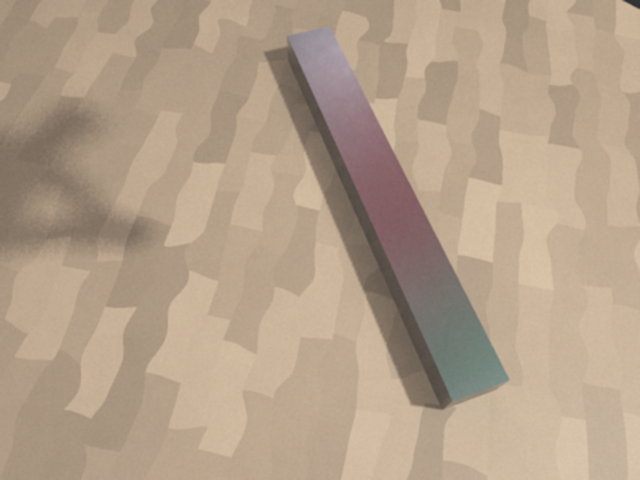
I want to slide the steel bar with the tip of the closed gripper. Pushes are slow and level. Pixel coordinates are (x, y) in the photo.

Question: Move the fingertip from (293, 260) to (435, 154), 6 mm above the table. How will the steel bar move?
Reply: It slides, and turns counterclockwise by about 25° (seen from above).
